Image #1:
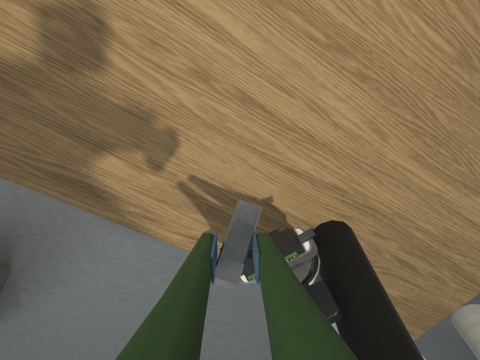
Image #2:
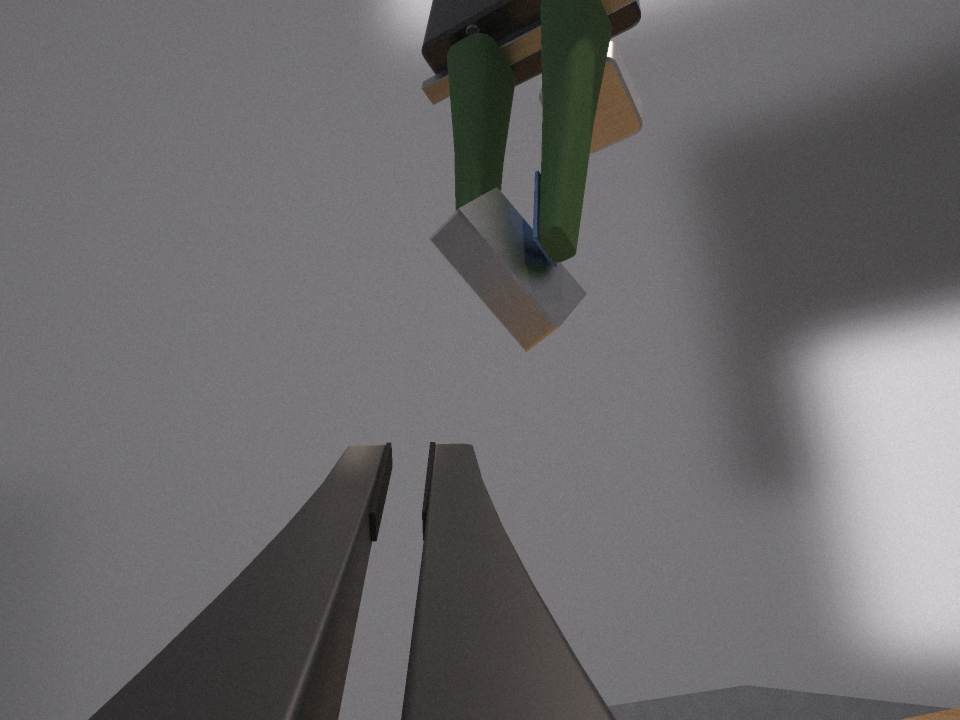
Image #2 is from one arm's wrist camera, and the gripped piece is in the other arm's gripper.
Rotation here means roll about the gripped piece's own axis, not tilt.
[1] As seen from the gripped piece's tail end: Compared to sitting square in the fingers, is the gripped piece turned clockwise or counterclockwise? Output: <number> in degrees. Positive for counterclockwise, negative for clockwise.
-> -19

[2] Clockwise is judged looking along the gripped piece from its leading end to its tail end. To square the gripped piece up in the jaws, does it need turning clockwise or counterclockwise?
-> clockwise

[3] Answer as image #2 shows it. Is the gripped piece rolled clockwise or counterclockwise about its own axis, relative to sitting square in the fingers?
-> counterclockwise

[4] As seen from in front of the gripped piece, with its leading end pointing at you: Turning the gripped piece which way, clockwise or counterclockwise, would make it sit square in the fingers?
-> clockwise

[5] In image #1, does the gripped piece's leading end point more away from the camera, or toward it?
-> away
